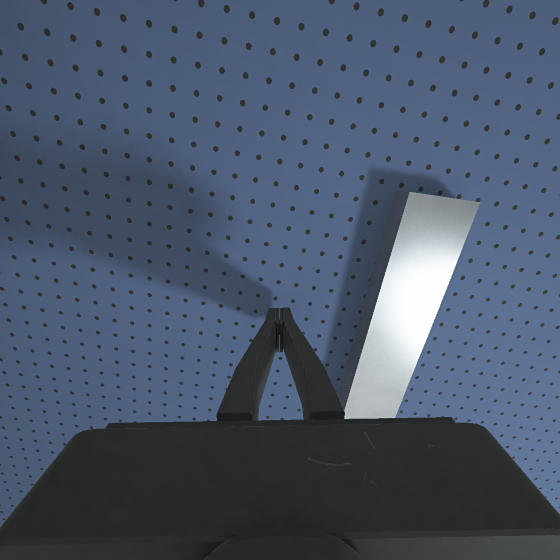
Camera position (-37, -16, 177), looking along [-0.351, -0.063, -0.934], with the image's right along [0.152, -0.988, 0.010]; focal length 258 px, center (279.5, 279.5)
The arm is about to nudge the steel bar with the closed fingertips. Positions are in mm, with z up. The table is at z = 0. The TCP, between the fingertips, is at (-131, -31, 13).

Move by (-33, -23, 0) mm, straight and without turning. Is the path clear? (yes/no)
yes
